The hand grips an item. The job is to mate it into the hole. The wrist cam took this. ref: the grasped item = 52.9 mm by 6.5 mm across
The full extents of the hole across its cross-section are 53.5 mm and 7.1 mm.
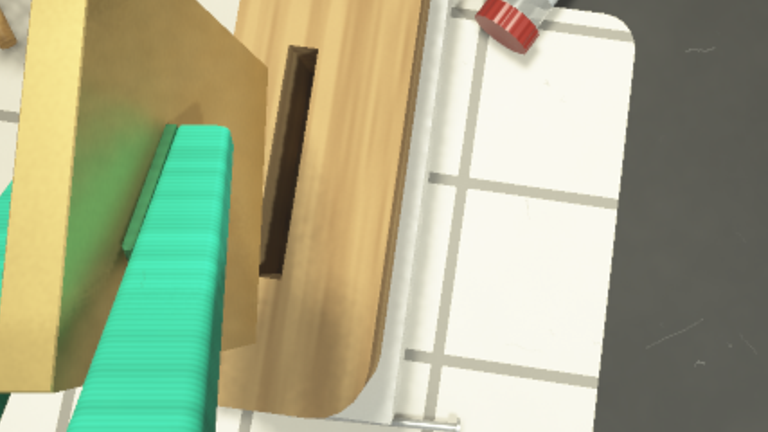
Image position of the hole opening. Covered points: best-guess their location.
[285, 159]
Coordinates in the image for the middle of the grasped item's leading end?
[246, 201]
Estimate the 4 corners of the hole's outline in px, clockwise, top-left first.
[288, 44], [318, 48], [281, 280], [249, 275]
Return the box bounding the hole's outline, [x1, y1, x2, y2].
[249, 44, 318, 280]
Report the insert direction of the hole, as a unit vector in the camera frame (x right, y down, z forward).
[0.00, 0.18, 0.98]
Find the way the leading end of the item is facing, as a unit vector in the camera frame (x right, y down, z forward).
[0.04, 0.20, 0.98]
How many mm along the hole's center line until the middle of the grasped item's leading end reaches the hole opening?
Can't tell exactly when looking along the axis: about 15 to 36 mm. A side view would settle it.
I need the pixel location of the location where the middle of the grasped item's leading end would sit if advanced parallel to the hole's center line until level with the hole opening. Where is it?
[276, 209]
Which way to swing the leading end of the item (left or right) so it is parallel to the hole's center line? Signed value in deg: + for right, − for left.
-3
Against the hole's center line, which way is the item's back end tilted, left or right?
left
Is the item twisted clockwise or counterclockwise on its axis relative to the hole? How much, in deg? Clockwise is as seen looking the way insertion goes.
counterclockwise, 7 degrees
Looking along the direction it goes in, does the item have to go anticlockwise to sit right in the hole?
No
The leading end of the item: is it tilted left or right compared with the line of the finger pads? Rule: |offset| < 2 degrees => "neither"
right
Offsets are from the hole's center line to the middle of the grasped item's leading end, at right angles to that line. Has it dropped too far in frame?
Yes
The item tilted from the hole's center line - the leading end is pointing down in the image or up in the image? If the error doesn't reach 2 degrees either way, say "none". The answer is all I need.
none
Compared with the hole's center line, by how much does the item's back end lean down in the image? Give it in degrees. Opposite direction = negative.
-2
